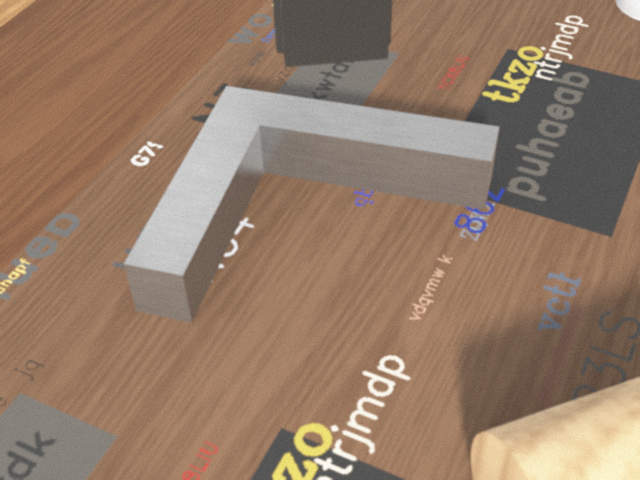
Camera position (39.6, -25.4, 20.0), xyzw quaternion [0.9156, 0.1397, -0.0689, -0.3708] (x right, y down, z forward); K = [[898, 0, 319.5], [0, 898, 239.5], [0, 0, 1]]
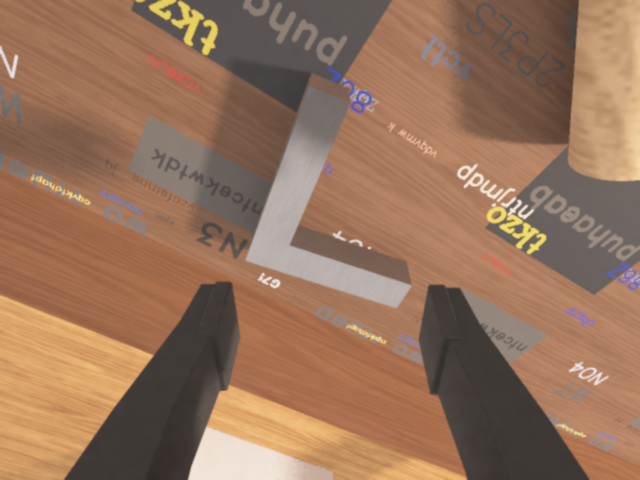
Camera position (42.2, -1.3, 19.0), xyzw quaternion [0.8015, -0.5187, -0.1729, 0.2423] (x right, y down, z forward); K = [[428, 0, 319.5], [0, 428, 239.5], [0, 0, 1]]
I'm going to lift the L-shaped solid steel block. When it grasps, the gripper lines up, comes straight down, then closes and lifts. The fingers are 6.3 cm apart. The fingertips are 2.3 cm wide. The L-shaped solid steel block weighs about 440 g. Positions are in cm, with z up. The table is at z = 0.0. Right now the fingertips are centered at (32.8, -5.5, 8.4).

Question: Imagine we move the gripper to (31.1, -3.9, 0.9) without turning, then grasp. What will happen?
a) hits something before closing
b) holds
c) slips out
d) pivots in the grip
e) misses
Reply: b
